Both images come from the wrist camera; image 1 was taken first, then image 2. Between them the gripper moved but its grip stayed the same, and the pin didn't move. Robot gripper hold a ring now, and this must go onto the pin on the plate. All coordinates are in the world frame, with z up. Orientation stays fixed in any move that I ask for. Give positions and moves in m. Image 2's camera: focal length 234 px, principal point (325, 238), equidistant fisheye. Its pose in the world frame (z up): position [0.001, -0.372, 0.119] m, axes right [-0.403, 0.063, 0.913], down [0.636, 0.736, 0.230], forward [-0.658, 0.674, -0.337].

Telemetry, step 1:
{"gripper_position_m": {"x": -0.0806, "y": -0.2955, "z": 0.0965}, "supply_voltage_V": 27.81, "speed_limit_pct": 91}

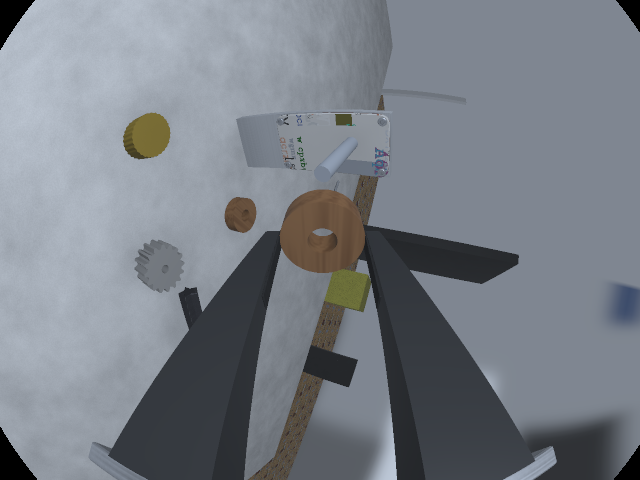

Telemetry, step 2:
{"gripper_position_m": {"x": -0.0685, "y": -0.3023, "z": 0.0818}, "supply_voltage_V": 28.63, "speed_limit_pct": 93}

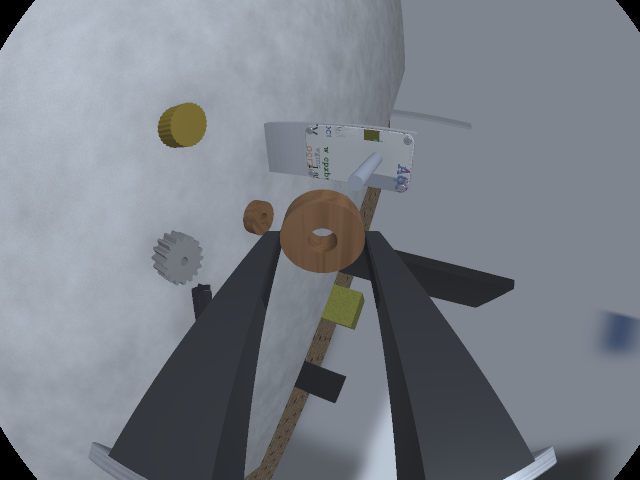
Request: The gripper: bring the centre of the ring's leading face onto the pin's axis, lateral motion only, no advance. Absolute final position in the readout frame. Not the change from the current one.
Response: {"x": -0.0687, "y": -0.3039, "z": 0.0818}
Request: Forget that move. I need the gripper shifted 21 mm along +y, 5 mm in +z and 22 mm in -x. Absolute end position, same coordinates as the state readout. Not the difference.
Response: {"x": -0.0905, "y": -0.2813, "z": 0.0868}
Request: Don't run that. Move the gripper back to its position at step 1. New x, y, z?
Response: {"x": -0.0806, "y": -0.2955, "z": 0.0965}
